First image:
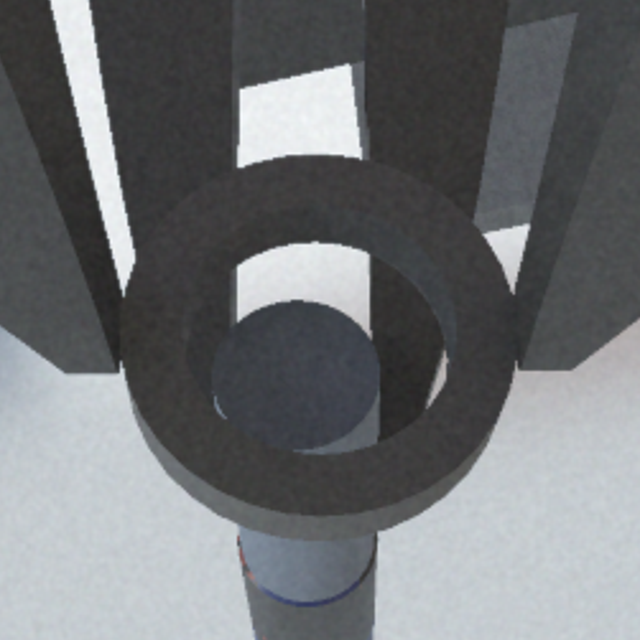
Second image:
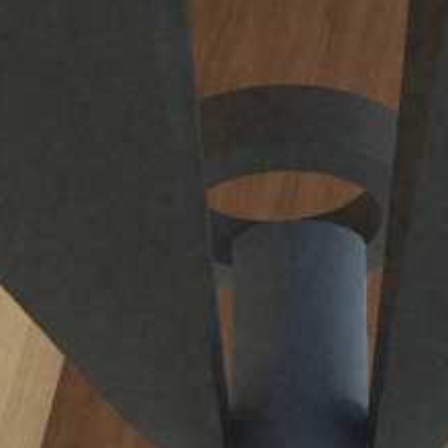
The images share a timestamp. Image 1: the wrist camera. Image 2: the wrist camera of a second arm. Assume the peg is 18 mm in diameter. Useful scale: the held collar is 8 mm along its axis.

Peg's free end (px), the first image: (295, 373)
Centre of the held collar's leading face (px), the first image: (316, 358)
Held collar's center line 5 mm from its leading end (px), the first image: (318, 339)
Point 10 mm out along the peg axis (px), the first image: (292, 329)
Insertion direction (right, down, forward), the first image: [0.01, 0.48, 0.88]
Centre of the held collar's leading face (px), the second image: (281, 225)
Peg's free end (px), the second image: (298, 249)
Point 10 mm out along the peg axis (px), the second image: (298, 182)
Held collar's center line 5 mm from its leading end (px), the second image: (280, 193)
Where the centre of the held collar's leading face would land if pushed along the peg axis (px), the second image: (281, 249)
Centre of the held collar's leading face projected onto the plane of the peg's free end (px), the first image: (317, 373)
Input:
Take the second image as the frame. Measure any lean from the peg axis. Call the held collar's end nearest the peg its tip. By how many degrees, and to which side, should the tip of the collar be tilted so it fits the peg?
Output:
3° to the left
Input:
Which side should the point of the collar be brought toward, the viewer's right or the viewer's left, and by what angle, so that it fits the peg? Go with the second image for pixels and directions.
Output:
The viewer's left, 3°
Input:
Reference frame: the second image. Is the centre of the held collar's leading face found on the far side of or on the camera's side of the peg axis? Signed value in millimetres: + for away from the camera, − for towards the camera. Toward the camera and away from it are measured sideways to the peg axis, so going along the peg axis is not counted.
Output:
0.0
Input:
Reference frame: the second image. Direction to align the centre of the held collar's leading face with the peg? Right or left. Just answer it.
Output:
Right
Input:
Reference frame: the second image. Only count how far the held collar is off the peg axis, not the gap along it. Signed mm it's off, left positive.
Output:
2.3 mm
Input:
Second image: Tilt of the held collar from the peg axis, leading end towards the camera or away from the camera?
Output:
Towards
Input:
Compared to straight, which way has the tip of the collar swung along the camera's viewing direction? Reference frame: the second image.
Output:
Toward the camera
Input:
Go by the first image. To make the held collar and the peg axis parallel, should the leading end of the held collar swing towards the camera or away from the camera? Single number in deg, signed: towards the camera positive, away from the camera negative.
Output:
4
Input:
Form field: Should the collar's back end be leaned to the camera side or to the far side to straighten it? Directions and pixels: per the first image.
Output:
The back end should be leaned 4° to the far side.
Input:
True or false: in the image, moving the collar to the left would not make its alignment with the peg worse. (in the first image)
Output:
True
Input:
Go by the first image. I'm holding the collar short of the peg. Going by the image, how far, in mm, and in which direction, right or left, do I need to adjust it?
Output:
2.3 mm, left
